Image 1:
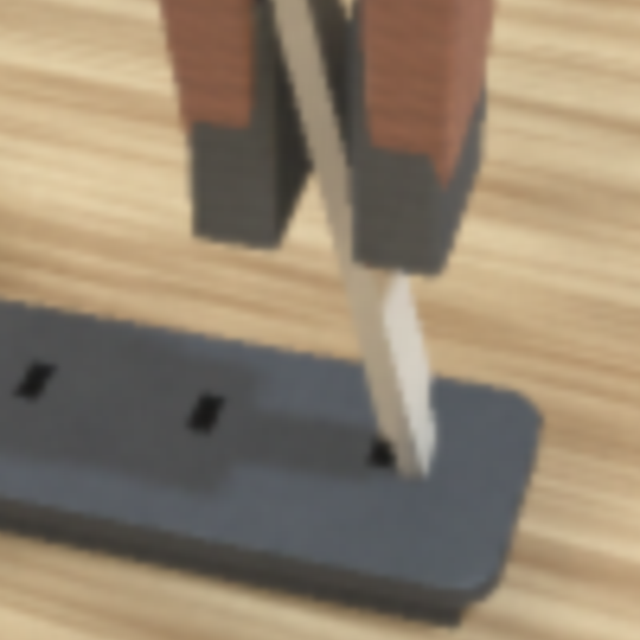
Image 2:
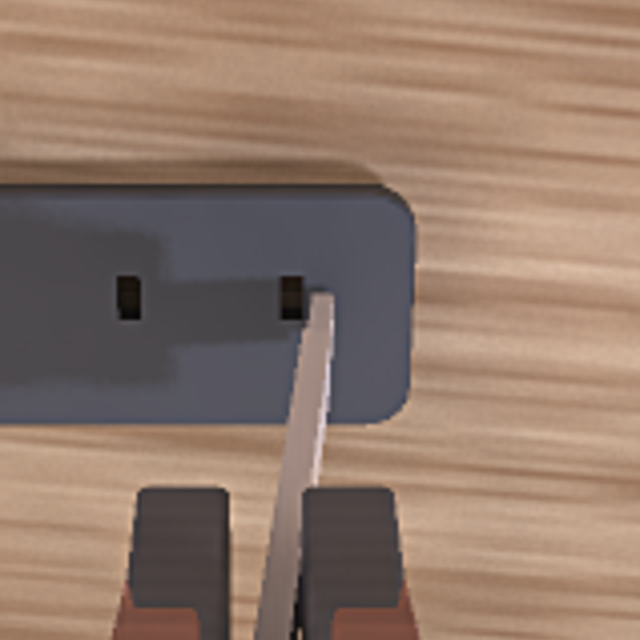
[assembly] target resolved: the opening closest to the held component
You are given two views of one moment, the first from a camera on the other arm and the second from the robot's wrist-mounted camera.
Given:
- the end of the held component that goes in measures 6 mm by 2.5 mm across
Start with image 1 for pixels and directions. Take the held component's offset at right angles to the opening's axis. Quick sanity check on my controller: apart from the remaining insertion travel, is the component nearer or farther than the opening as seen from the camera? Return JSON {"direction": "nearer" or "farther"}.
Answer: {"direction": "nearer"}
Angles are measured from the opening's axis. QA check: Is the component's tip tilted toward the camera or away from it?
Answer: The tip is tilted 9° away from the camera.
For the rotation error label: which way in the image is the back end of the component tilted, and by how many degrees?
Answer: Left, 10°
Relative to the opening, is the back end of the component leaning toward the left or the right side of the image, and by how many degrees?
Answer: Toward the left side, 10 degrees
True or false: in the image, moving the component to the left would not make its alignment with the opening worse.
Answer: True
